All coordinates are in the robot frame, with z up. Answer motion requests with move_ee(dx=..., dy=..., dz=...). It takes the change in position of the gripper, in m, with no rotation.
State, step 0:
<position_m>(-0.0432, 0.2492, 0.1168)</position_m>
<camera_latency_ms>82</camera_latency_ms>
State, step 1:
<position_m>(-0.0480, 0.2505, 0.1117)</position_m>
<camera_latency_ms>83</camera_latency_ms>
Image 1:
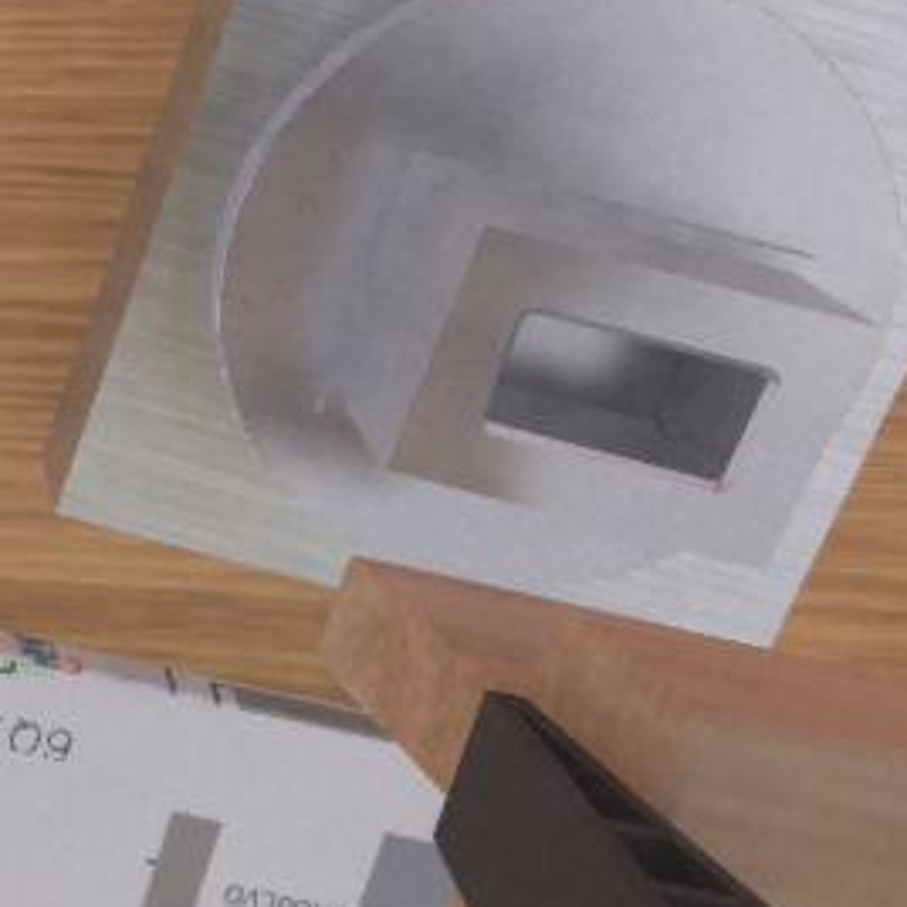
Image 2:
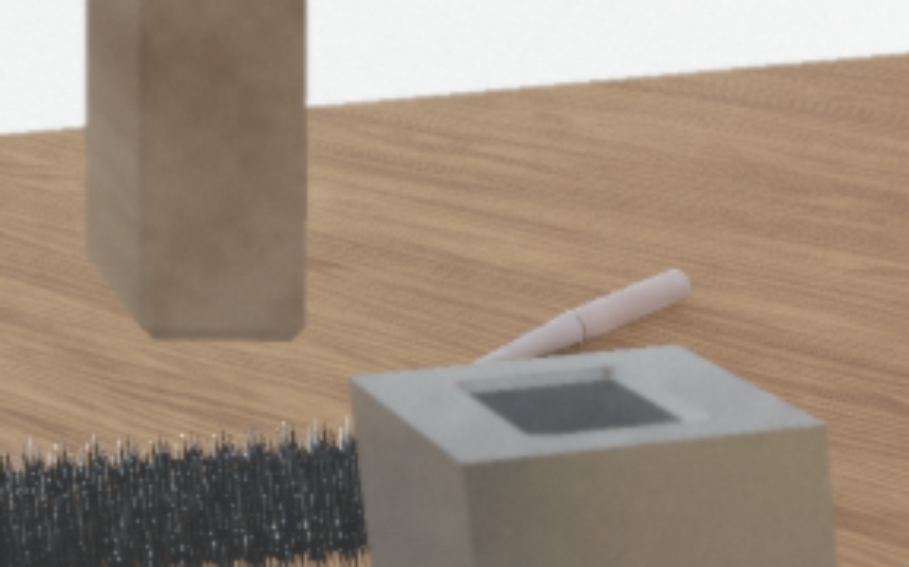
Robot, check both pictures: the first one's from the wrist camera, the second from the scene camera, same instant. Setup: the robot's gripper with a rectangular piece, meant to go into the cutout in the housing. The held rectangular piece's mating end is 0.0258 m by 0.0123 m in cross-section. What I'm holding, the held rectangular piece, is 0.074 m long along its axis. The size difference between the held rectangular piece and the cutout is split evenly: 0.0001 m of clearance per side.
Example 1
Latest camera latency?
83 ms
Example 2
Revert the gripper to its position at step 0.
move_ee(dx=0.0048, dy=-0.0013, dz=0.0051)
